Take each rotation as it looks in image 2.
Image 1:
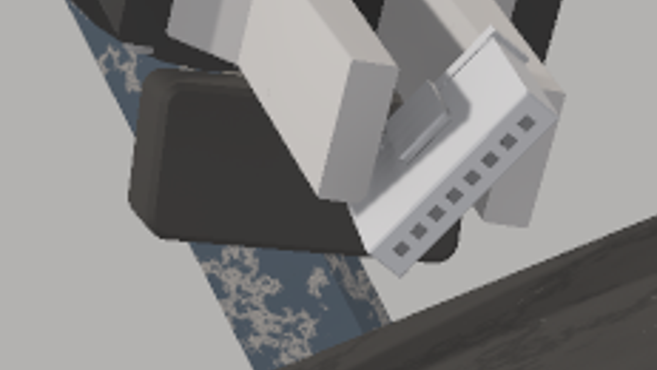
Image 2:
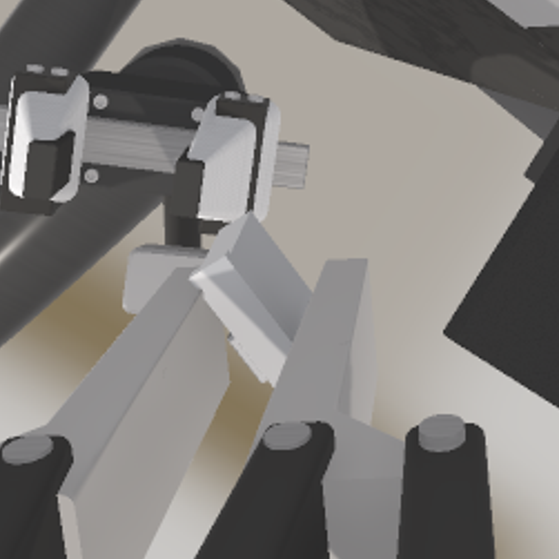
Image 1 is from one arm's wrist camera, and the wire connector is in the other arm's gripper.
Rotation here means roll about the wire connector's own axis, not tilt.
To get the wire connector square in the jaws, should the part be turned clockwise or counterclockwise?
clockwise
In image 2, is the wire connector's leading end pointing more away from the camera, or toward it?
away
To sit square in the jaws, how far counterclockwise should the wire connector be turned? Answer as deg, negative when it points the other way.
-29
